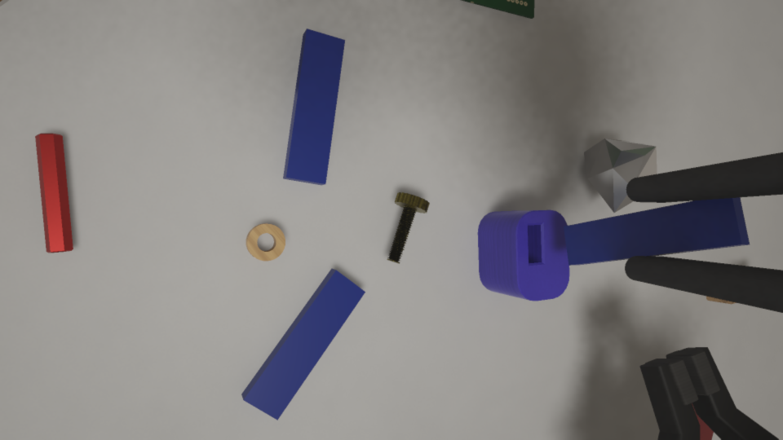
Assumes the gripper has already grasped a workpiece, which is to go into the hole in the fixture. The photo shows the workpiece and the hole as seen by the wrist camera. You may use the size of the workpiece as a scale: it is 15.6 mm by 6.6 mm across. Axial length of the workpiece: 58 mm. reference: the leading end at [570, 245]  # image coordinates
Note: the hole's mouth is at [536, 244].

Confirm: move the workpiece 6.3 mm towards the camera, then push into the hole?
No. Tilt the workpiece's tail end 12° down in the image and 13° towards the camera, pivoting on its leading end. Roll it 4° counterclockwise, as seen from its tail end. Then make that move, and slide it straight in.
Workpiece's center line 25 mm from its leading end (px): [632, 236]
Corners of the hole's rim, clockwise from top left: [528, 225], [542, 224], [543, 262], [530, 263]
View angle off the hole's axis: 40°
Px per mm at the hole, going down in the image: 2.4
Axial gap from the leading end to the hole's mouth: 13.2 mm
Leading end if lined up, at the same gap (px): [558, 245]
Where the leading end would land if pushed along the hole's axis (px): [547, 244]
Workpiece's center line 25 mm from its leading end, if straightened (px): [623, 249]
